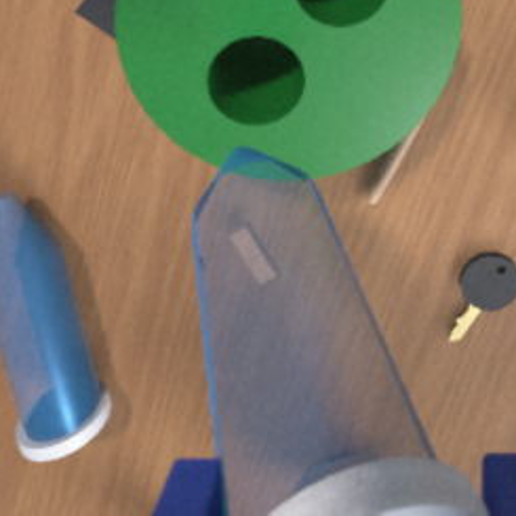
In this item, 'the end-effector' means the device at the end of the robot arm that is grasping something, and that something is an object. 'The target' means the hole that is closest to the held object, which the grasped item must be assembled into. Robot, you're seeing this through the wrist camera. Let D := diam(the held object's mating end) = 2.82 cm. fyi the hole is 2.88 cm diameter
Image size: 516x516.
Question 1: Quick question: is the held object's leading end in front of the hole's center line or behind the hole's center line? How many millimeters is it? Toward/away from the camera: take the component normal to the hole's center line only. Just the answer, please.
7 mm behind
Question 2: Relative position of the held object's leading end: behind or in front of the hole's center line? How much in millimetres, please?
7 mm behind
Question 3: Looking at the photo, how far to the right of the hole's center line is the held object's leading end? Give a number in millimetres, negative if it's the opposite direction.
-3
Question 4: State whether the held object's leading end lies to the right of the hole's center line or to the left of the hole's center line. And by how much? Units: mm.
3 mm left
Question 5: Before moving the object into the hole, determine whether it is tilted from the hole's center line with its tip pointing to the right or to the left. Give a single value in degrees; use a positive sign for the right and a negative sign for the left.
-10
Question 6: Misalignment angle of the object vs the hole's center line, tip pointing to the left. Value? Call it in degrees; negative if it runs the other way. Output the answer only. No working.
10
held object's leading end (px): [242, 158]
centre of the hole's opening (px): [256, 81]
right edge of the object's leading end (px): [256, 157]
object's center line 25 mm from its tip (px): [258, 217]
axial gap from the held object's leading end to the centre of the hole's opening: 31 mm
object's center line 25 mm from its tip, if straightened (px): [238, 218]
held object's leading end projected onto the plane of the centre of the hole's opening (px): [246, 104]
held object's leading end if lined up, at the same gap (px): [254, 132]
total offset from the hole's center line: 8 mm
